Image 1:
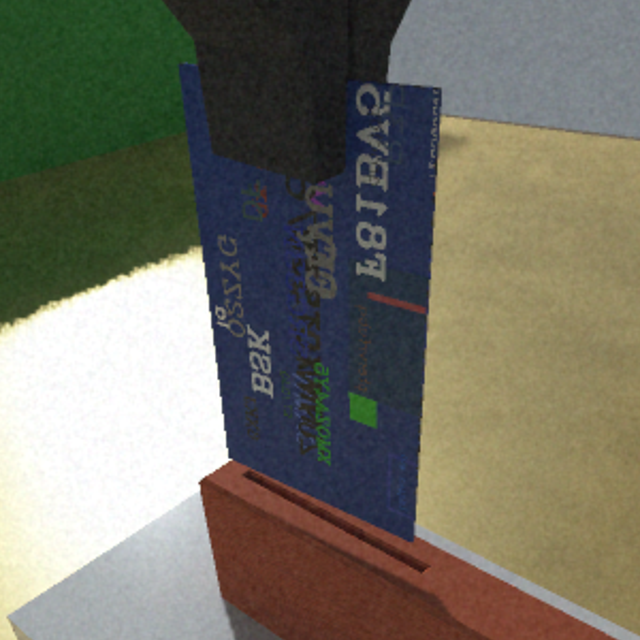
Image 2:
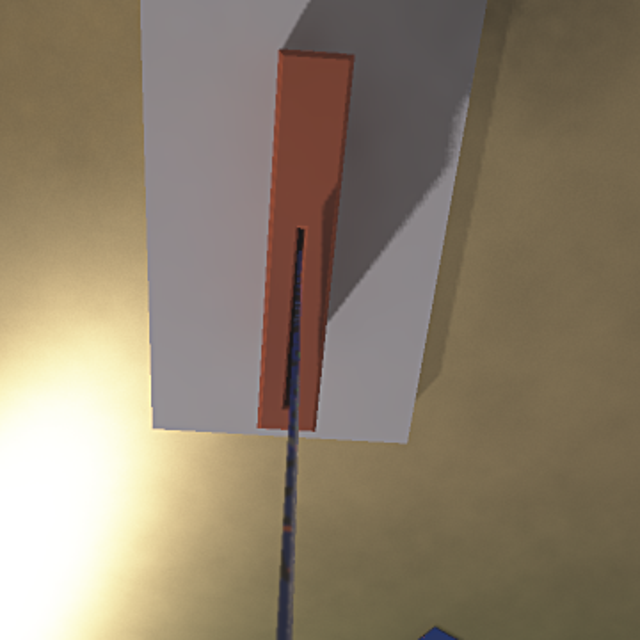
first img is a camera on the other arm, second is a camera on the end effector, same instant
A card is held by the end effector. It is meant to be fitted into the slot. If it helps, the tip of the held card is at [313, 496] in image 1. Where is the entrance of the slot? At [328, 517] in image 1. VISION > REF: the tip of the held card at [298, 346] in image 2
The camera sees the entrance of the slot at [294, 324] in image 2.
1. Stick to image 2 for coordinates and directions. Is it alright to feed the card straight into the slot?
Not yet. Tilt the card's rear end 2° right, pivoting on its tip. Roll it 3° clockwise, as seen from its rear end. Shift the card 1.0 mm left and 3.1 mm toward the camera. Then push it straight in.
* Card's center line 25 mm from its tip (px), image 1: [309, 402]
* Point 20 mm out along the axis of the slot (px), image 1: [324, 447]
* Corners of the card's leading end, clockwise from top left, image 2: [298, 255], [302, 255], [298, 426], [295, 426]
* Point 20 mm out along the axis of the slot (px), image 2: [294, 371]
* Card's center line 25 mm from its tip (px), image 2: [295, 416]
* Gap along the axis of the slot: 5.6 mm
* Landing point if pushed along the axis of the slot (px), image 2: [298, 334]
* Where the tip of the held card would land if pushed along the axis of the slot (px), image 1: [315, 515]

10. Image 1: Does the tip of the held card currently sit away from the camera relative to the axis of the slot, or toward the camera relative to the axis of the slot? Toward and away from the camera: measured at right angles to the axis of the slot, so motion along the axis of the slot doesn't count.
Away
